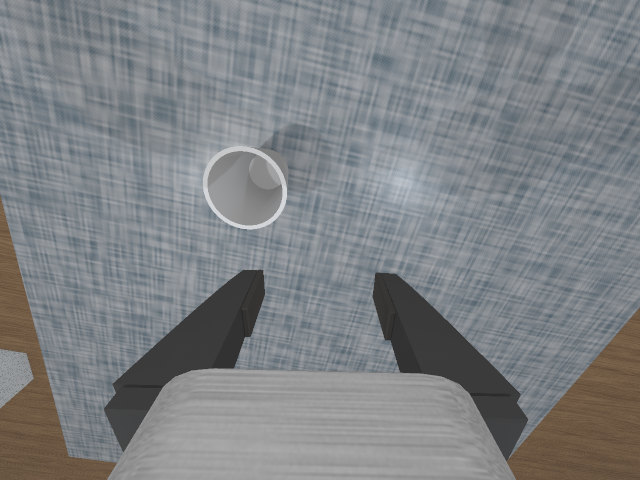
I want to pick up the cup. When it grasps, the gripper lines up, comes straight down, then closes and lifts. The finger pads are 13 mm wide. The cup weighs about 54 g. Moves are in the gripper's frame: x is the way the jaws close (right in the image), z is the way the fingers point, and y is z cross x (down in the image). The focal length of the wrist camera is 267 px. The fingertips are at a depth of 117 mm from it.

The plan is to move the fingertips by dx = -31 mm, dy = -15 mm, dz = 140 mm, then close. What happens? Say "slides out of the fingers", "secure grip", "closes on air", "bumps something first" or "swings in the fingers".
secure grip
